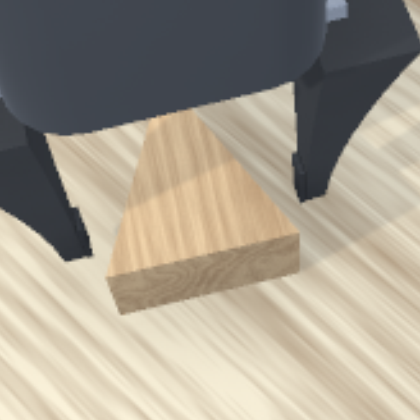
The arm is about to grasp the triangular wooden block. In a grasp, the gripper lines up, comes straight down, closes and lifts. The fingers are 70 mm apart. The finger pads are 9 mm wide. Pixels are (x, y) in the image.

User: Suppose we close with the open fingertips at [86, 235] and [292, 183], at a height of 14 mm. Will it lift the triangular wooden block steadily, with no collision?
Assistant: Yes.
